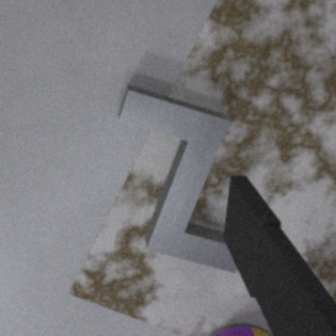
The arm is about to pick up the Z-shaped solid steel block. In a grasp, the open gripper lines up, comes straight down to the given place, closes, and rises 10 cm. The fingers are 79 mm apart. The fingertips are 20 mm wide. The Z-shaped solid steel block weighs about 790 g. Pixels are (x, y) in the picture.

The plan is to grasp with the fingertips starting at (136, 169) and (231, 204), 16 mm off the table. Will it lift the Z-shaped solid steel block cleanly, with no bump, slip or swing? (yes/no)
yes
